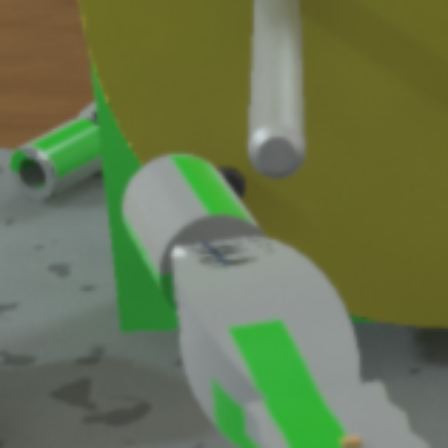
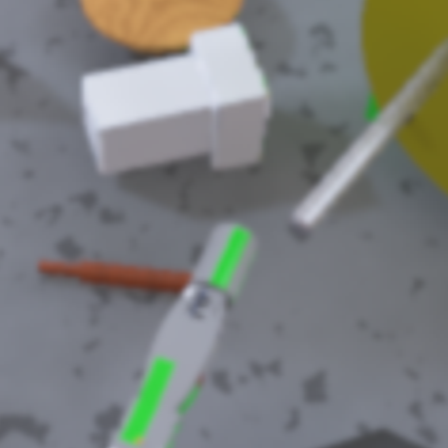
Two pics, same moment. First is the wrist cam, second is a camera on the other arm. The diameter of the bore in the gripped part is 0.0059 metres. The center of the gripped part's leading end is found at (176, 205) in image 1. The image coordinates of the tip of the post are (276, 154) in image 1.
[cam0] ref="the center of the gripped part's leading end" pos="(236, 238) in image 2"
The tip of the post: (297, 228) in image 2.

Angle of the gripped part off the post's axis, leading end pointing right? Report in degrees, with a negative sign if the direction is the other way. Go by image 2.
-14
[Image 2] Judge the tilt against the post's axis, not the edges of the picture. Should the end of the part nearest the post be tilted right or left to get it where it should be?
right
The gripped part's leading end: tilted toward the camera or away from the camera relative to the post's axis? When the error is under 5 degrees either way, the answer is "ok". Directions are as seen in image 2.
away
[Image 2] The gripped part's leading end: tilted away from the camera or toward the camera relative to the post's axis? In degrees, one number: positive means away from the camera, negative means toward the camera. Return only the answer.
6
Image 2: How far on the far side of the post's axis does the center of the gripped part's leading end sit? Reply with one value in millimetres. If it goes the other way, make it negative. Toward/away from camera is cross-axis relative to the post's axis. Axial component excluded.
4.2
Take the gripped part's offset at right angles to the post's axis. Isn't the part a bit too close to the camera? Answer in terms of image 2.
No
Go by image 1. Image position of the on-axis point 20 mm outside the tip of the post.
(276, 236)
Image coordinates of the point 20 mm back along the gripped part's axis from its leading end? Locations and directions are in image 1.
(228, 287)
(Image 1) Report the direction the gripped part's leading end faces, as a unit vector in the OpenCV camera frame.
[-0.33, -0.48, 0.81]
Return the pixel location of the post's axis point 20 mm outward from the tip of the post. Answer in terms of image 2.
(243, 290)
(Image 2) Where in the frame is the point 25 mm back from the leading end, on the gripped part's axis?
(194, 329)
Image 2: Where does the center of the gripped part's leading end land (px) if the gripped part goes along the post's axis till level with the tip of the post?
(261, 210)
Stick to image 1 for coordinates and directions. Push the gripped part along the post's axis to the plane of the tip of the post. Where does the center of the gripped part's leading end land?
(180, 168)
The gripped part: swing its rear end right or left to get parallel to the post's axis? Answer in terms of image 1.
left
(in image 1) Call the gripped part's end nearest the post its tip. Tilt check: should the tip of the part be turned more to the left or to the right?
right
